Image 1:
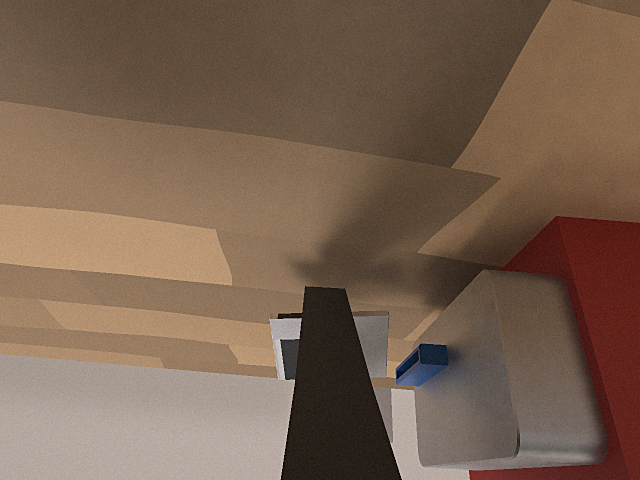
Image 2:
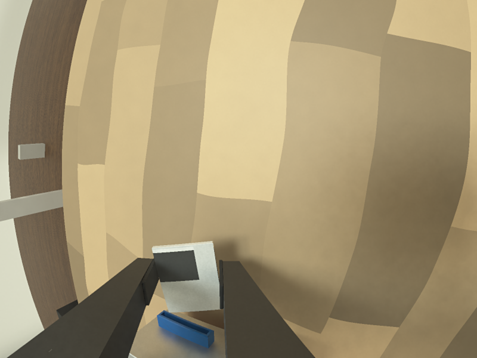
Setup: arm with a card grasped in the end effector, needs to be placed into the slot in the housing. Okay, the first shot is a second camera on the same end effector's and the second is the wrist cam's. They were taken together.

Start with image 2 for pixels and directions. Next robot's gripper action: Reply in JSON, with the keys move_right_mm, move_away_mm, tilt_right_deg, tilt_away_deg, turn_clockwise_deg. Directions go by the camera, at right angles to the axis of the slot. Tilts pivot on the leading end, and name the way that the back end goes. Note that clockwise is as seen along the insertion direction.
{"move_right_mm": -5.7, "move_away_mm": -1.2, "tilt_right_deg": 8, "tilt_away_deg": -1, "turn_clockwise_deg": 29}
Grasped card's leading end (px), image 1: (387, 345)
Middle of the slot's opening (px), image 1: (406, 365)
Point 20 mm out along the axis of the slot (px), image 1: (336, 361)
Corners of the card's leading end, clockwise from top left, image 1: (388, 310), (389, 315), (386, 377), (385, 371)
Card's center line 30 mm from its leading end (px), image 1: (281, 348)
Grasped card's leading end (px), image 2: (196, 310)
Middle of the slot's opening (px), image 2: (184, 322)
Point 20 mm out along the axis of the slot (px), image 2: (180, 286)
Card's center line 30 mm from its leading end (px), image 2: (182, 249)
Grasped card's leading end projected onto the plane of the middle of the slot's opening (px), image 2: (196, 320)
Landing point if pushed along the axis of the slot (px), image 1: (409, 346)
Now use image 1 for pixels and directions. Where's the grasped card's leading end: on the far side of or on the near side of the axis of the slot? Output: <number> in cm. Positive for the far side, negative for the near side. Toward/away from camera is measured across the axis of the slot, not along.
-0.3
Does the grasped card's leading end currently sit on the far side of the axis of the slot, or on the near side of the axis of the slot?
Near side
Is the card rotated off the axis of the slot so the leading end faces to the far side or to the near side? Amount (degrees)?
Near side, 6 deg
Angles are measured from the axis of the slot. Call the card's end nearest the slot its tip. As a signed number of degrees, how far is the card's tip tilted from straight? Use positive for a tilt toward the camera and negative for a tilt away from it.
+6°
